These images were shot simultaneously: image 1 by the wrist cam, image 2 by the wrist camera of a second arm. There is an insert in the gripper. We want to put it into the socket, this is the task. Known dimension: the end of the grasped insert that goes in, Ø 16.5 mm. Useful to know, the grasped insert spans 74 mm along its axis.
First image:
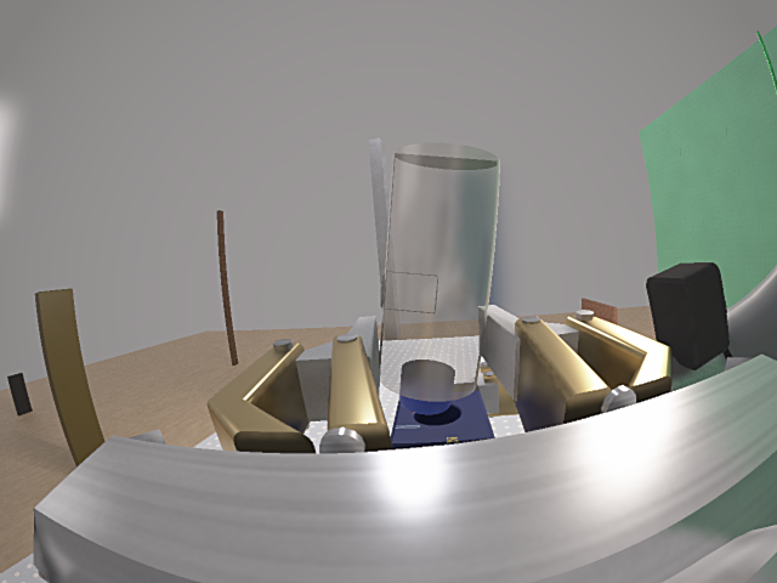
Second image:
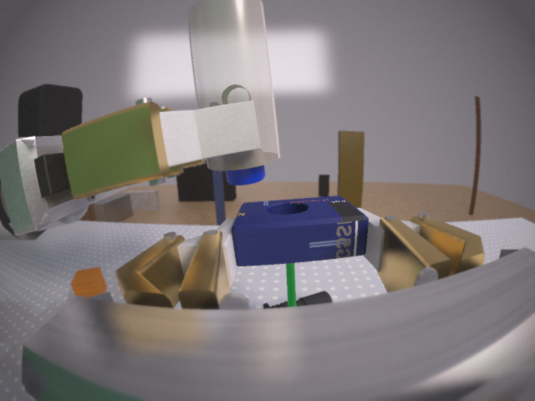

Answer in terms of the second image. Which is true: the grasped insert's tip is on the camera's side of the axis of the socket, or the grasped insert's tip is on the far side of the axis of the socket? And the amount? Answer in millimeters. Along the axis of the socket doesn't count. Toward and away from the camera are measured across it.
Far side, 4.0 mm
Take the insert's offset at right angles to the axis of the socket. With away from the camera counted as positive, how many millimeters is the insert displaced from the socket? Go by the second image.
4.0 mm
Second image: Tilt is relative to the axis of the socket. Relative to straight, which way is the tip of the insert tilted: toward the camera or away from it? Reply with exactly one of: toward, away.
away
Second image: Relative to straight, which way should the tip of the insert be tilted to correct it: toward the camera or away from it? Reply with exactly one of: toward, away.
toward
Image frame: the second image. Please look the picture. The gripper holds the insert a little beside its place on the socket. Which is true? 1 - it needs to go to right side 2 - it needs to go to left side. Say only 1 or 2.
1
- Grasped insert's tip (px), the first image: [424, 402]
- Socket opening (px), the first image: [437, 413]
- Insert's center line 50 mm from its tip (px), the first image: [441, 240]
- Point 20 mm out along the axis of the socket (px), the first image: [434, 363]
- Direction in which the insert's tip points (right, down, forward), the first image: [-0.07, 0.98, 0.18]
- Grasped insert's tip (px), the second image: [246, 179]
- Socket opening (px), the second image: [287, 207]
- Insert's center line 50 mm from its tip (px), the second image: [230, 60]
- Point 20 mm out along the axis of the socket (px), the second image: [284, 160]
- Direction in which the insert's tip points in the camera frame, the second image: [0.11, 0.90, 0.41]
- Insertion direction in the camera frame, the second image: [0.08, 0.96, 0.26]
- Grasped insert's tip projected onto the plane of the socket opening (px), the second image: [249, 208]
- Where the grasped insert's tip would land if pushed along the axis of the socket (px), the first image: [426, 436]
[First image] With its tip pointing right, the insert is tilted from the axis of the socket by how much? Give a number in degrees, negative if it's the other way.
-9.4
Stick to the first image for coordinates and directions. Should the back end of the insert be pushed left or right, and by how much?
Left, 9.4°
